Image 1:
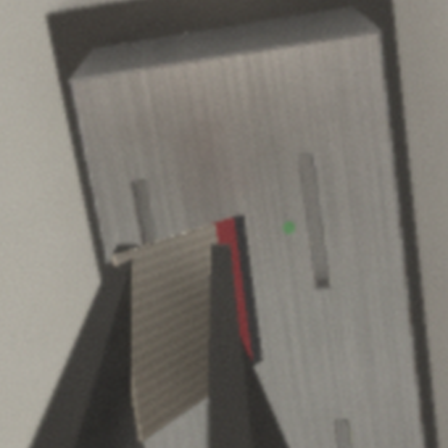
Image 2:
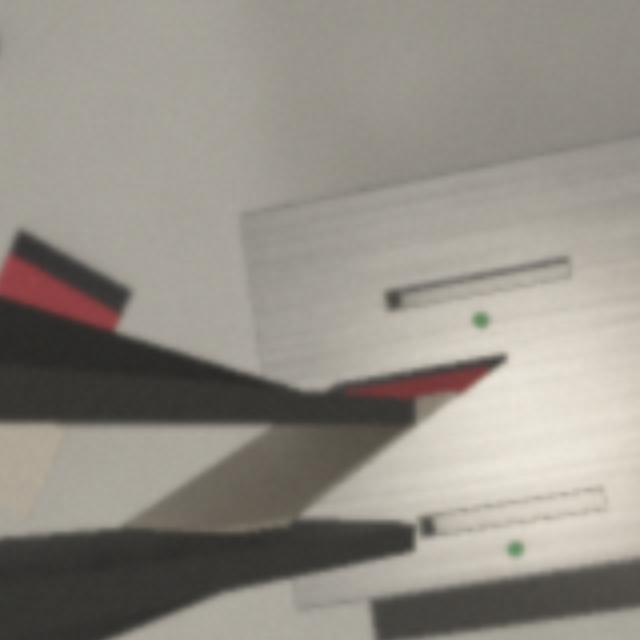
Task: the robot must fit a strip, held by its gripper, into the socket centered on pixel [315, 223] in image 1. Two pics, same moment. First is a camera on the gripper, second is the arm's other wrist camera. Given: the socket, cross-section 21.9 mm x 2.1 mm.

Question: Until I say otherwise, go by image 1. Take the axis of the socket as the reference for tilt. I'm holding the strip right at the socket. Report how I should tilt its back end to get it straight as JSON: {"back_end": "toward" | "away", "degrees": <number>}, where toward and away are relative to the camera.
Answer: {"back_end": "away", "degrees": 13.5}

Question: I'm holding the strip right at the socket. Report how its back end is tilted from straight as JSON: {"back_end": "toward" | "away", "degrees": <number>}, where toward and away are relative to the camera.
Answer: {"back_end": "toward", "degrees": 13.5}

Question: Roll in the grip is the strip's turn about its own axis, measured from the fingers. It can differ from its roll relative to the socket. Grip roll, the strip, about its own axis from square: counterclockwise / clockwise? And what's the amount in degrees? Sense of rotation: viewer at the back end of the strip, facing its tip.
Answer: counterclockwise, 8.2°

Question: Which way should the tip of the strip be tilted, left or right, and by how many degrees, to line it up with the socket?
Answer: Left, 20.6 degrees

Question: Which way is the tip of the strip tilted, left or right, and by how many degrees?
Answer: Right, 20.6 degrees

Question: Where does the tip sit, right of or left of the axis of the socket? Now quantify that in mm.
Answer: left, 11.1 mm

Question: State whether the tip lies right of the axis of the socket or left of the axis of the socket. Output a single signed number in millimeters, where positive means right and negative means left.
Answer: -11.1
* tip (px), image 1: (251, 287)
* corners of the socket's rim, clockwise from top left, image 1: (299, 156), (312, 154), (330, 287), (317, 289)
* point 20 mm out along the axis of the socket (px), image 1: (327, 264)
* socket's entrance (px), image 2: (476, 284)
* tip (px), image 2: (420, 371)
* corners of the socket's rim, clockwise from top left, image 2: (385, 291), (566, 257), (569, 276), (388, 309)
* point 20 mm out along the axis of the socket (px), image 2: (401, 266)
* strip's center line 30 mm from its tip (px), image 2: (239, 497)
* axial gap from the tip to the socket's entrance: 21.8 mm
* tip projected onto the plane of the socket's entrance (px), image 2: (500, 379)
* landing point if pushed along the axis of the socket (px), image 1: (246, 240)
